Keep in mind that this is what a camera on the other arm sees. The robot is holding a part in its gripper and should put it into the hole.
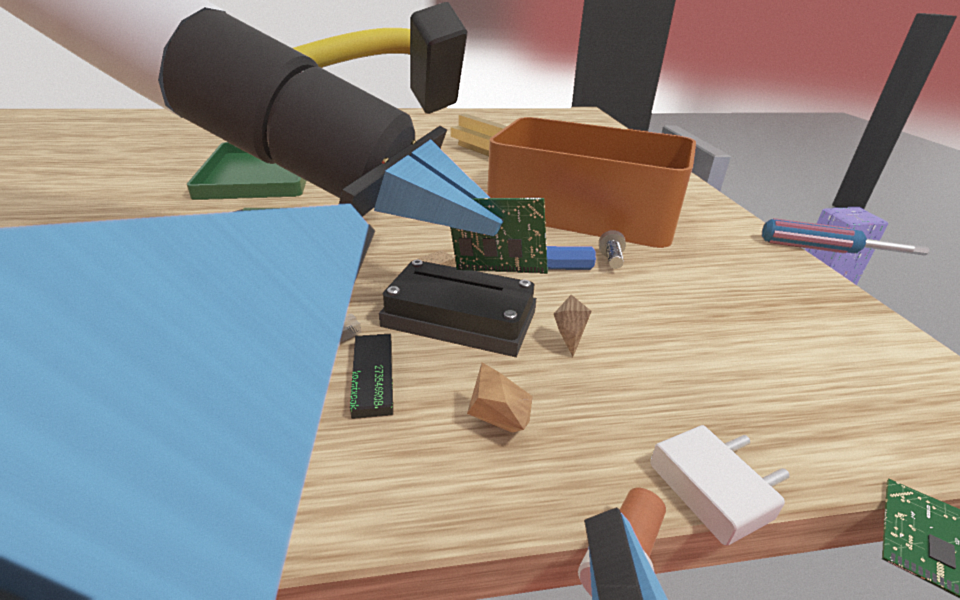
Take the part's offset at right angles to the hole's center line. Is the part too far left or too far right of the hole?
right
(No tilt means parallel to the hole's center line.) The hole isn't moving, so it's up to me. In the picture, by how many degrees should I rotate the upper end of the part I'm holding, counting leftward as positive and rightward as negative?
-8°
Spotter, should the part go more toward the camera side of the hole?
No
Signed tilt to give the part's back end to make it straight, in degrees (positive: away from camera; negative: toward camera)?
-3°
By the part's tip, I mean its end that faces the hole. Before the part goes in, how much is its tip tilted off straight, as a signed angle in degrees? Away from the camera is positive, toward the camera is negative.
-3°
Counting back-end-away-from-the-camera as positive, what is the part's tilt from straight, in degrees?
3 degrees
